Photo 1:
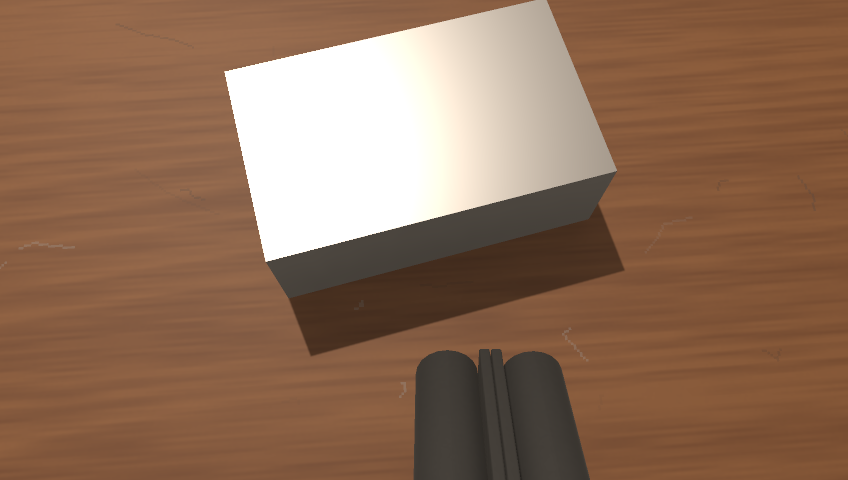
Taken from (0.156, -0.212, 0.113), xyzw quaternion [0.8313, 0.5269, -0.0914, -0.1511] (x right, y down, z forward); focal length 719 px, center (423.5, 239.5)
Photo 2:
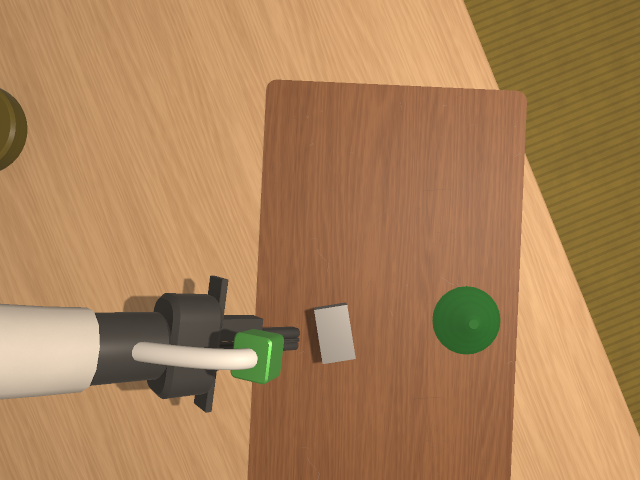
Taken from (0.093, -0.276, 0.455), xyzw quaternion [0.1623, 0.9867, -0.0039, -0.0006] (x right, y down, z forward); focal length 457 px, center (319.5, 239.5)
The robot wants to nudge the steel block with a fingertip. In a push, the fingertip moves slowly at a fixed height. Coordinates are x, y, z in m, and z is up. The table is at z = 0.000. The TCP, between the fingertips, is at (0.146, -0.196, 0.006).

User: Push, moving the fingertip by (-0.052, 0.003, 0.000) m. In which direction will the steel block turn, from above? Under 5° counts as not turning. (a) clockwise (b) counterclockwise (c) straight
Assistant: a
